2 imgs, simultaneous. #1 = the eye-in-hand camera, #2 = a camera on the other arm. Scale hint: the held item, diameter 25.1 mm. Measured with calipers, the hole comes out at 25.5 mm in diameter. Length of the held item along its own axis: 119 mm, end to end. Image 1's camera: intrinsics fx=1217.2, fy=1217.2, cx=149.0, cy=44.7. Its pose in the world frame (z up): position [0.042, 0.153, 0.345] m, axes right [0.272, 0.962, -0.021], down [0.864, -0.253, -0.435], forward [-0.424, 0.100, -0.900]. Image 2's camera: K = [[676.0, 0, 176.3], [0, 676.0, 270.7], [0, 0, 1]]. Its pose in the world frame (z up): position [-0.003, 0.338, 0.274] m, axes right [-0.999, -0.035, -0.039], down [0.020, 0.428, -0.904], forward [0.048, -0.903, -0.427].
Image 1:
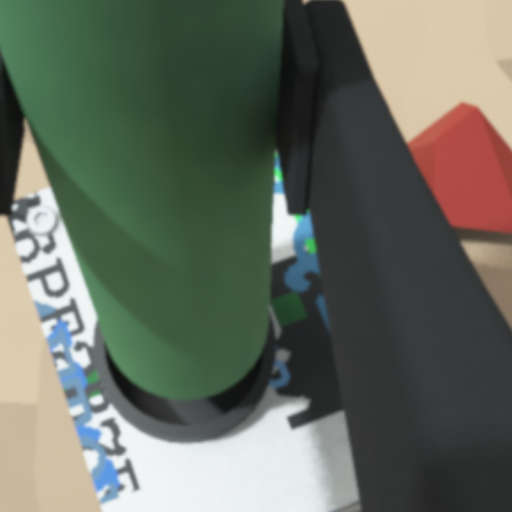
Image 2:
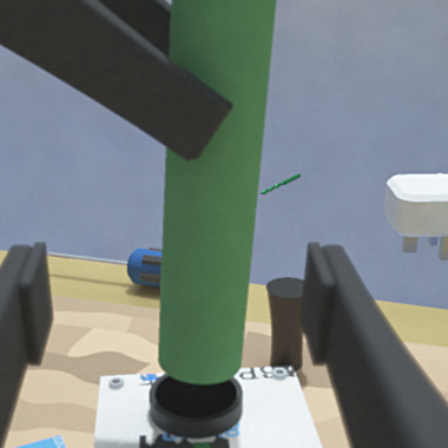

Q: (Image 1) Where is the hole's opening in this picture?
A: (184, 342)
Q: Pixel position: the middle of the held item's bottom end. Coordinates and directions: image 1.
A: (185, 315)
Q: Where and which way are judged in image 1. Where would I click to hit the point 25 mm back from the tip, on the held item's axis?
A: (176, 257)
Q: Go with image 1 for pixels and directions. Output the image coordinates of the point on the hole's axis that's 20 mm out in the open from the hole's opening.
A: (184, 312)
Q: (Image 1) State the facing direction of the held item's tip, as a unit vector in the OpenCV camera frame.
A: [0.07, 0.50, 0.86]
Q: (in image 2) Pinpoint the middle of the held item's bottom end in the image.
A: (199, 360)
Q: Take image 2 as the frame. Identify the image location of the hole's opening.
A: (195, 392)
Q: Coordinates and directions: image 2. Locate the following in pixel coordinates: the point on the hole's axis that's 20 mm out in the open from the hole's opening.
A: (193, 336)
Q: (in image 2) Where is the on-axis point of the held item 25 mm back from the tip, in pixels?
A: (204, 285)
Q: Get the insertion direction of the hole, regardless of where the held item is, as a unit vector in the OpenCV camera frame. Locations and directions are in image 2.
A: [0.04, 0.90, 0.43]
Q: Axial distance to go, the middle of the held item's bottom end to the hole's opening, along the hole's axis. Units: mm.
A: 11.7 mm
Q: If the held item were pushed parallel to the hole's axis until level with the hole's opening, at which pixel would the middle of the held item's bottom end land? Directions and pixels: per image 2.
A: (200, 393)
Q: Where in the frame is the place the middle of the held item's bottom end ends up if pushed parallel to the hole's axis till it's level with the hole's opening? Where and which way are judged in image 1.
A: (184, 332)
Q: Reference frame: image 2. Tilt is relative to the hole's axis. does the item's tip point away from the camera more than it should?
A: no
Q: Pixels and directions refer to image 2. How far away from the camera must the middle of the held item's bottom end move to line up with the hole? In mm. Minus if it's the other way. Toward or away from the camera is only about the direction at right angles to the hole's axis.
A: +0.5
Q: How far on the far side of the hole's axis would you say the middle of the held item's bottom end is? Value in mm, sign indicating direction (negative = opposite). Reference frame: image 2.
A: -0.5
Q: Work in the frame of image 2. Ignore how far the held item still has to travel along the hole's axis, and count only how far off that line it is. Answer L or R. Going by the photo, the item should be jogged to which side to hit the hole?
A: L
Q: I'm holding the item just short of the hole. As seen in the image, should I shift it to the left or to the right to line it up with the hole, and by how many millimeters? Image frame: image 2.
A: To the left, 1.4 mm
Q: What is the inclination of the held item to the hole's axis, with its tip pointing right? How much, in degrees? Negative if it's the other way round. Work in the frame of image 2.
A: -5
